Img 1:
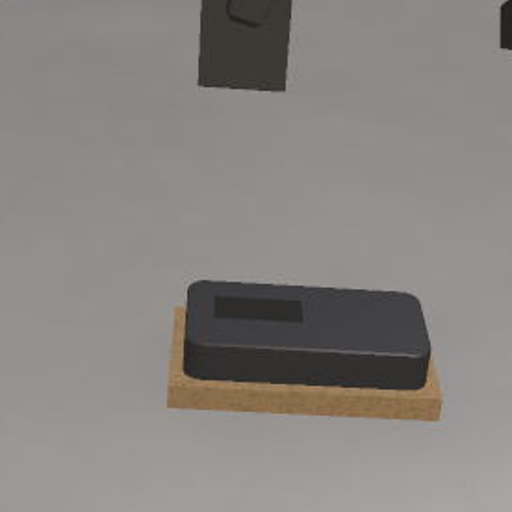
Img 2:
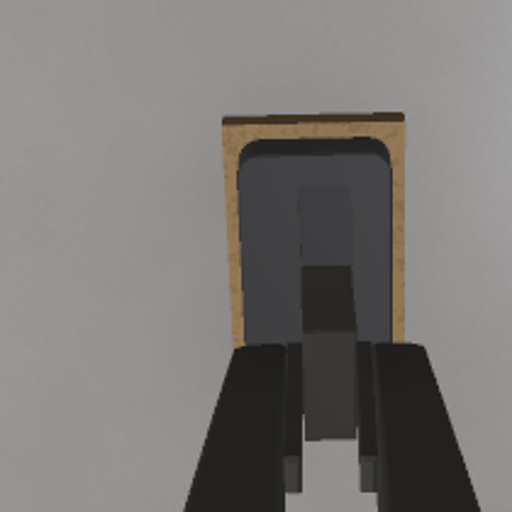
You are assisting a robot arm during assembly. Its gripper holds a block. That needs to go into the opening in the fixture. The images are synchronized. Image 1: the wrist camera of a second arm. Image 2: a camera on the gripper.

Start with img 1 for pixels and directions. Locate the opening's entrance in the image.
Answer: (258, 309)
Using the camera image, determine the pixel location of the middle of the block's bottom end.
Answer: (241, 83)
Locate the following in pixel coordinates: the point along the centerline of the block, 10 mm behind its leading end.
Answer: (244, 27)
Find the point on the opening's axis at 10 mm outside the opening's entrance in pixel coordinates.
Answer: (261, 263)
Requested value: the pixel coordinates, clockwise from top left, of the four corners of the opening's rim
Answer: (214, 295), (301, 301), (302, 322), (213, 317)
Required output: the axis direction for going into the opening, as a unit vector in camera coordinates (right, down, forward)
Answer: [-0.10, 0.86, 0.50]
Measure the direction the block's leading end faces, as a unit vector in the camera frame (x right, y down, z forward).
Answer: [-0.09, 0.87, 0.49]
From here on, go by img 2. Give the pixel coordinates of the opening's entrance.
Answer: (325, 235)
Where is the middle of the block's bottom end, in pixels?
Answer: (326, 317)
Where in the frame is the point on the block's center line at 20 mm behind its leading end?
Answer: (330, 384)
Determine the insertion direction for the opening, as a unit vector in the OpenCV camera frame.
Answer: [-0.01, -0.46, 0.89]
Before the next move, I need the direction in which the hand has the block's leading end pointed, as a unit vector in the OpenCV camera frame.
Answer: [-0.02, -0.45, 0.89]
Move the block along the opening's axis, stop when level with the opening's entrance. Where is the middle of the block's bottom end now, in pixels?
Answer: (322, 199)
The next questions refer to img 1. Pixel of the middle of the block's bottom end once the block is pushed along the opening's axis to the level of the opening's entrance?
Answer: (226, 308)
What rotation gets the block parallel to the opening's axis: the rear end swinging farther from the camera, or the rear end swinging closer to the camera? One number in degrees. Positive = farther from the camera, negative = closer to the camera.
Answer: -1
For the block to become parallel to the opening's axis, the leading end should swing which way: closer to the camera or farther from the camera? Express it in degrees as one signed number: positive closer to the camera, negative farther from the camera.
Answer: -1
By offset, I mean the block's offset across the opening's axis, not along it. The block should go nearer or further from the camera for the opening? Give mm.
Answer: Further, 0.7 mm.
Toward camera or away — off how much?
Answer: 0.7 mm toward the camera.
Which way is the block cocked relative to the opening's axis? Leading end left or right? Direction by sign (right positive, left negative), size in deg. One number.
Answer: 1
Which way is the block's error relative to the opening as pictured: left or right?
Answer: Left
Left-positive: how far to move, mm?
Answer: -6.1 mm
